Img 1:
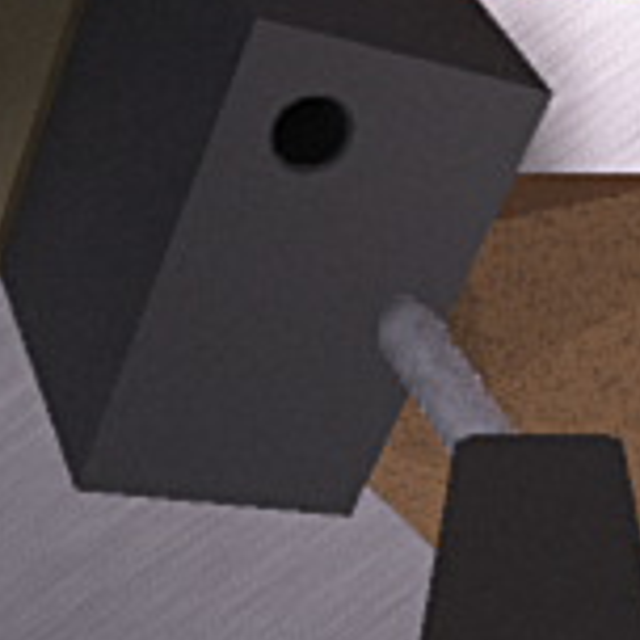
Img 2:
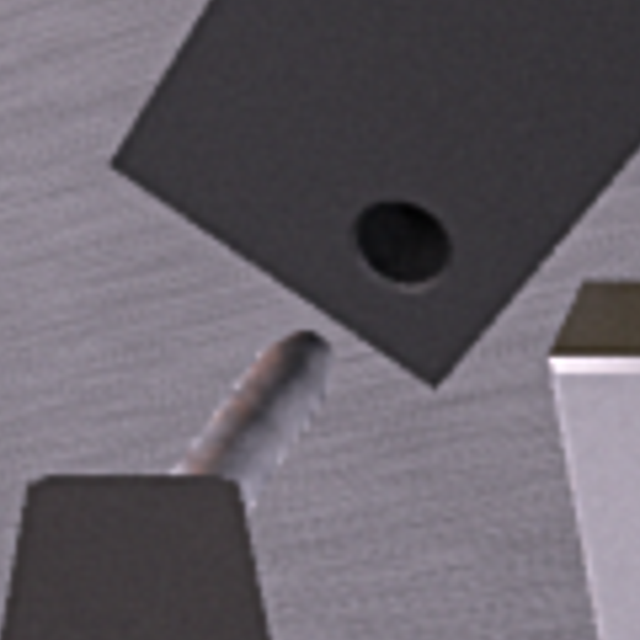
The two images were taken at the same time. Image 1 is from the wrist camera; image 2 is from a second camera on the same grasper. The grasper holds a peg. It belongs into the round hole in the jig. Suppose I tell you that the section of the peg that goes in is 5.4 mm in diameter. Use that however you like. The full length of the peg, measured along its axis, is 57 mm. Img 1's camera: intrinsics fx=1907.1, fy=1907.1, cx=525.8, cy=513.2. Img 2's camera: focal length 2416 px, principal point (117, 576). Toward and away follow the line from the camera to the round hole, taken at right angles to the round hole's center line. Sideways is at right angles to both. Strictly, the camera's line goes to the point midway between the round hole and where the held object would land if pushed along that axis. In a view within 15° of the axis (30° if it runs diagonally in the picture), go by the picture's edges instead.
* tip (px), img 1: (395, 310)
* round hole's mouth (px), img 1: (311, 134)
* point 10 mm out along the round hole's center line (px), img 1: (346, 192)
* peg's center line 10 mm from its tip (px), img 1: (441, 381)
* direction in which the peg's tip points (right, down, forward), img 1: [-0.43, -0.65, 0.63]
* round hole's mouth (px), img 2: (401, 246)
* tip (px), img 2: (309, 351)
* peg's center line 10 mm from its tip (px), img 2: (253, 431)
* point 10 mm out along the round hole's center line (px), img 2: (359, 319)
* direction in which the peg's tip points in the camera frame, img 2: [0.43, -0.59, 0.69]
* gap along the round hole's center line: 21.3 mm
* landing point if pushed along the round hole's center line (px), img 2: (403, 190)
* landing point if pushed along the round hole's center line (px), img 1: (317, 179)
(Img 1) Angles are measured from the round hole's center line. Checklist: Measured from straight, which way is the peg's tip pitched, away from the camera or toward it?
The tip is pitched 3° toward the camera.
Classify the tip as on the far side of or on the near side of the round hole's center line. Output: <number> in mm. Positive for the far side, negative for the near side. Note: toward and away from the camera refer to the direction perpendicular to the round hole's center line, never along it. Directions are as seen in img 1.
4.7
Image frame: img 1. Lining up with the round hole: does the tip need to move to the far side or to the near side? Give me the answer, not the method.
near side
